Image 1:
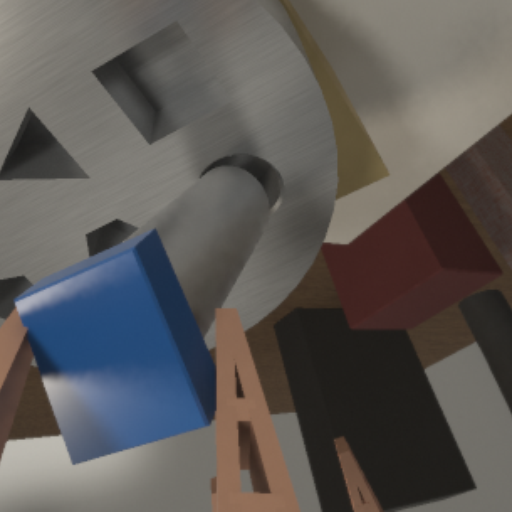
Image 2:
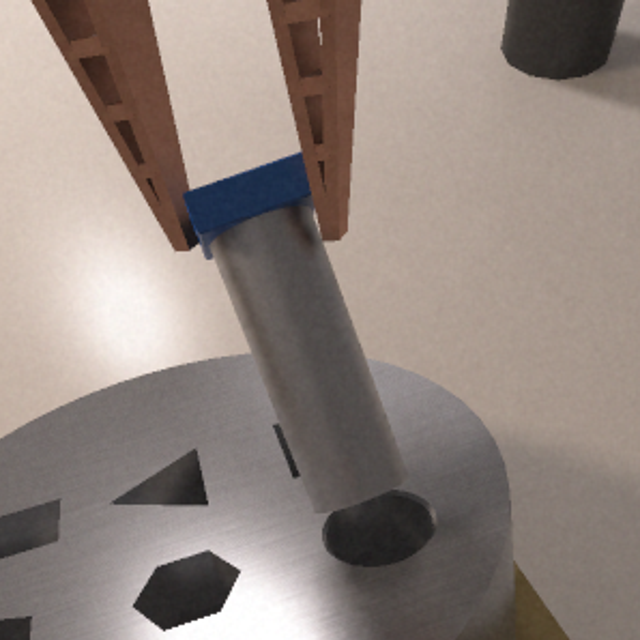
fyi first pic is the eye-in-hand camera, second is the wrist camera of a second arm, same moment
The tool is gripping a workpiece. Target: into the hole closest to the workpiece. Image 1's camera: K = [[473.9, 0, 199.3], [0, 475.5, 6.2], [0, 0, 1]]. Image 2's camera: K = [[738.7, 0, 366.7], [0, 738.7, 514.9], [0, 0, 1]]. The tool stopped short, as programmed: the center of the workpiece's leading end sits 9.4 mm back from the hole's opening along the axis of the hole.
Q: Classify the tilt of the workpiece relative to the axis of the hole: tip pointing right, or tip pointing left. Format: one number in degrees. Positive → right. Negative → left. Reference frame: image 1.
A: 17

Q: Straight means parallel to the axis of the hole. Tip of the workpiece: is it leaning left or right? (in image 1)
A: Right.

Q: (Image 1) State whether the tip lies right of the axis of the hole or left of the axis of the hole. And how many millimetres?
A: left, 3.6 mm

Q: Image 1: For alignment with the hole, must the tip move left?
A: no

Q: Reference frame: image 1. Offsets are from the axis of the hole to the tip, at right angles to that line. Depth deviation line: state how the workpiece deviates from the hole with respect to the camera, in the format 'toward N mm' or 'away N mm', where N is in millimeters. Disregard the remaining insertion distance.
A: toward 2.1 mm

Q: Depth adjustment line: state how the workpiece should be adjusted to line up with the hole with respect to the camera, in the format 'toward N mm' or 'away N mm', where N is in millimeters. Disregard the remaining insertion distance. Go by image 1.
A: away 2.1 mm

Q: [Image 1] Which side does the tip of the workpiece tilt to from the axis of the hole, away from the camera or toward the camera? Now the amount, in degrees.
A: away, 24°

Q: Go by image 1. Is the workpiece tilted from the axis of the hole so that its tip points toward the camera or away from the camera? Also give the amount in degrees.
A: away, 24°

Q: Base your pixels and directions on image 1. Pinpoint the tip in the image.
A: [230, 205]

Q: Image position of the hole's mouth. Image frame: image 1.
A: [240, 190]

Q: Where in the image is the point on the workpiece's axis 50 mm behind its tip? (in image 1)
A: [169, 278]

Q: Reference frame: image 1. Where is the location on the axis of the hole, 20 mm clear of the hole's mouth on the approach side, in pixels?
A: [243, 235]

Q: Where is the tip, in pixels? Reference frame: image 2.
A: [361, 493]

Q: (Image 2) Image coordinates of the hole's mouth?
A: [378, 526]

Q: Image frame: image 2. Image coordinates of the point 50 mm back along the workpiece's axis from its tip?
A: [290, 308]

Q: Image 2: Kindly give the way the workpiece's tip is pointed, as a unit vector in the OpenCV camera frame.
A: [0.35, 0.92, 0.18]

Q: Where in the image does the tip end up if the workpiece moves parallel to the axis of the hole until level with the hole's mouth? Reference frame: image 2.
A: [367, 520]

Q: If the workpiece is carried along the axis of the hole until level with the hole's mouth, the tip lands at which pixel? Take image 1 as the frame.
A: [229, 186]

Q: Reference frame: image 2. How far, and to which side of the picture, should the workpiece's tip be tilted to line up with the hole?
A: 9° to the left

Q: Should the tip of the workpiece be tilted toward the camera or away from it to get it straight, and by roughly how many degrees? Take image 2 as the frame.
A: Away from the camera, 28°
